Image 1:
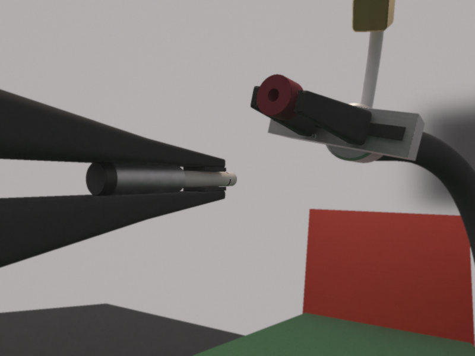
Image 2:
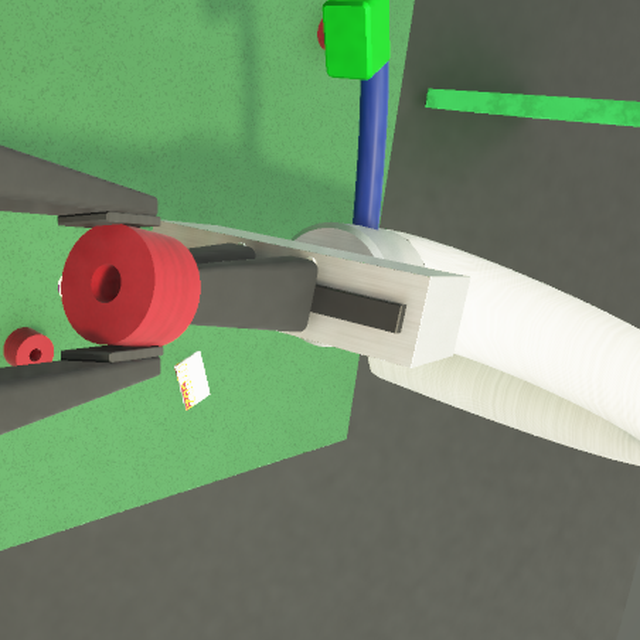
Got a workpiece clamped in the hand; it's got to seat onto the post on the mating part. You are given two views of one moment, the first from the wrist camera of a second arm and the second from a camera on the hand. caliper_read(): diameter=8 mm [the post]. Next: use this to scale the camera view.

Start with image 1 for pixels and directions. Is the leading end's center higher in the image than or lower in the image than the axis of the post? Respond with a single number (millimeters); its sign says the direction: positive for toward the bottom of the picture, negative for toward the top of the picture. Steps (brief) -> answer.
Leading end at (273, 94), post at (231, 179)
Gap along the axis ≈ 30.3 mm
Pushed straight on, it lands at (247, 83)
Its miss has a component of 97.1 px toward the top of the picture
Scale that way ≈ 1.79 px/mm
Offset = 97.1 / 1.79 = 54.2 mm
Answer: -54.2
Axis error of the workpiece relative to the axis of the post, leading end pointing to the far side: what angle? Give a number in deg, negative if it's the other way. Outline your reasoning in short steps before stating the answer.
Leading end at (273, 94)
10 mm back along its center line: (281, 98)
If it were straight, that would be at (280, 98)
The difference has a component of 1.4 px to the near side
At about 1.35 px/mm, that's 1.4 / 1.35 = 1.0 mm
Its tail end leans asin(1.0 / 10) = 6° that way, so its leading end points to the far side
Answer: 6
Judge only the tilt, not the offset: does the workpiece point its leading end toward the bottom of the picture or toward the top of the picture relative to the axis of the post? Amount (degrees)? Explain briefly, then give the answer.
Leading end at (273, 94)
10 mm back along its center line: (281, 98)
If it were straight, that would be at (280, 98)
The difference has a component of 0.2 px toward the bottom of the picture
At about 1.57 px/mm, that's 0.2 / 1.57 = 0.1 mm
Its tail end leans asin(0.1 / 10) = 1° that way, so its leading end points toward the top of the picture
Answer: 1 deg up
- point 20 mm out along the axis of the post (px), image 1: (249, 179)
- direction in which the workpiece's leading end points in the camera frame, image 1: [-0.63, -0.04, -0.77]
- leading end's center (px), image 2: (153, 290)
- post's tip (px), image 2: (67, 287)
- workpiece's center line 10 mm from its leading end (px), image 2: (126, 286)
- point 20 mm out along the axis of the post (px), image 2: (19, 288)
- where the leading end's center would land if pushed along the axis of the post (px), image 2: (222, 288)
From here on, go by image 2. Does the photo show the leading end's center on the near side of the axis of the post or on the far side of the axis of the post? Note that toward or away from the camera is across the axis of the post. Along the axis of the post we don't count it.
near side
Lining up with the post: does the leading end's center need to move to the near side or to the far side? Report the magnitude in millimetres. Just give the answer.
54.2 mm to the far side
